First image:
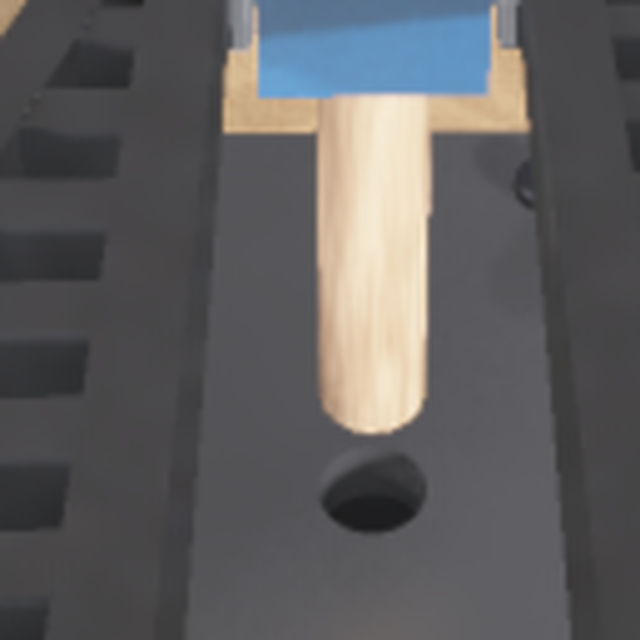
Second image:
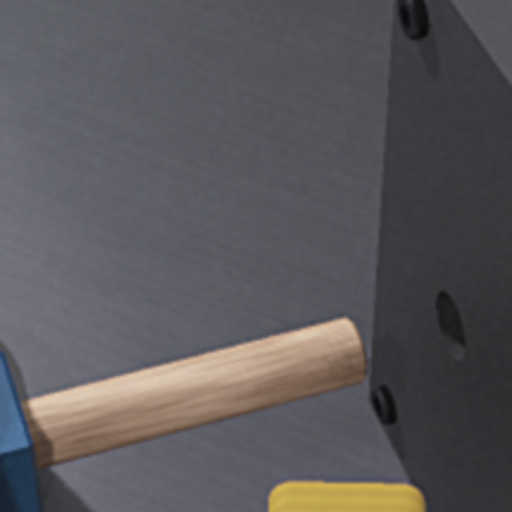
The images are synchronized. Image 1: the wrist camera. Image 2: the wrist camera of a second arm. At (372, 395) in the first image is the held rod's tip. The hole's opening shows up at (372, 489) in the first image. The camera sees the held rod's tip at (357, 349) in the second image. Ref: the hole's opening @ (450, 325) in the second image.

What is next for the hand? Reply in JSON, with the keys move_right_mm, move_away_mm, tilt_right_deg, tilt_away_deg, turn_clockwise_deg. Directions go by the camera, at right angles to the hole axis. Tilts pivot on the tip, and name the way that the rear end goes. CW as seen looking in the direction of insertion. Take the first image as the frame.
{"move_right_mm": 0.0, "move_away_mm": 0.0, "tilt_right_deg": 0, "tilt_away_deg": 0, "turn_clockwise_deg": 0}
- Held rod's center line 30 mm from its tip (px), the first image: (373, 41)
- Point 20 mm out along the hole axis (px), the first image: (371, 278)
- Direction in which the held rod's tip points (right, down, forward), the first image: [-0.04, 0.75, 0.66]
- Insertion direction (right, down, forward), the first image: [-0.03, 0.75, 0.67]
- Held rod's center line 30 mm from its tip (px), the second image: (40, 433)
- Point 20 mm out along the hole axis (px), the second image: (247, 378)
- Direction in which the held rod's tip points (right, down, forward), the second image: [0.95, -0.23, 0.21]
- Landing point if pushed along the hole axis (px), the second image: (450, 325)
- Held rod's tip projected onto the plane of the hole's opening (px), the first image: (372, 489)
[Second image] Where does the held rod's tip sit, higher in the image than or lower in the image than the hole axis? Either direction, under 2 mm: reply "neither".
neither
